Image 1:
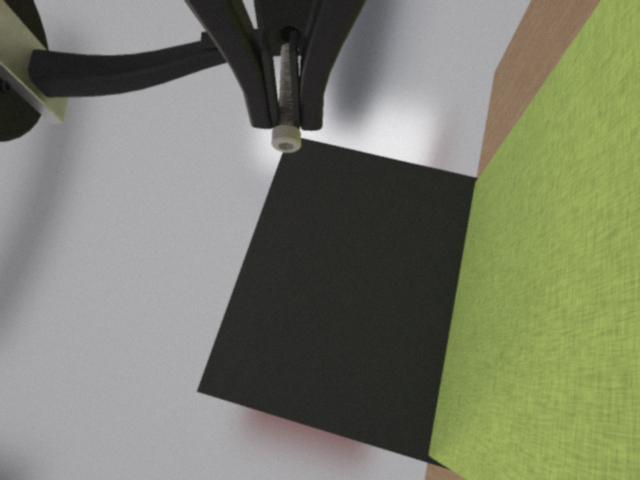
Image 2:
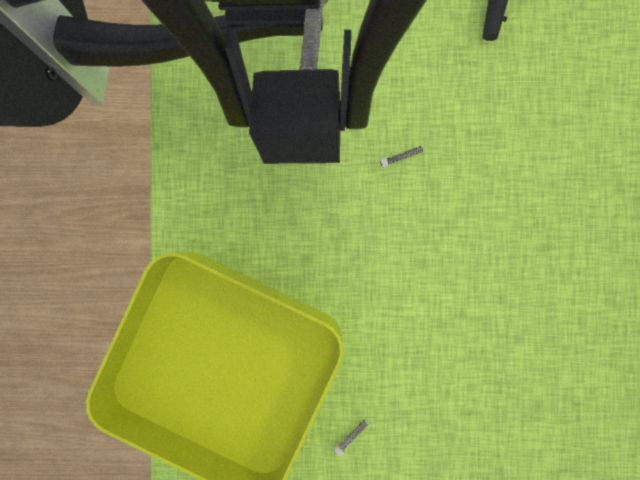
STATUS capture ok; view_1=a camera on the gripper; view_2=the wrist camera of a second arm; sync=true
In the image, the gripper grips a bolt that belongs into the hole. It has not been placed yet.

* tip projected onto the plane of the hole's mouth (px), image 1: (290, 37)
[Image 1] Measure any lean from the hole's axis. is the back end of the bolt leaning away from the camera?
yes
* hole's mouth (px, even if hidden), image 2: (307, 86)
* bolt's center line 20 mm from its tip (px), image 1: (287, 100)
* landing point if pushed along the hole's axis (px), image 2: (307, 86)
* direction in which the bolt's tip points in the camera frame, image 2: [-0.08, 0.97, -0.25]
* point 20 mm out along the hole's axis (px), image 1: (287, 85)
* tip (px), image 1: (290, 49)
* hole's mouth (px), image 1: (290, 37)
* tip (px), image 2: (307, 73)
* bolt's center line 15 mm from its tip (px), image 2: (311, 35)
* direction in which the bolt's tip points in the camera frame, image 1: [0.01, -0.96, 0.27]
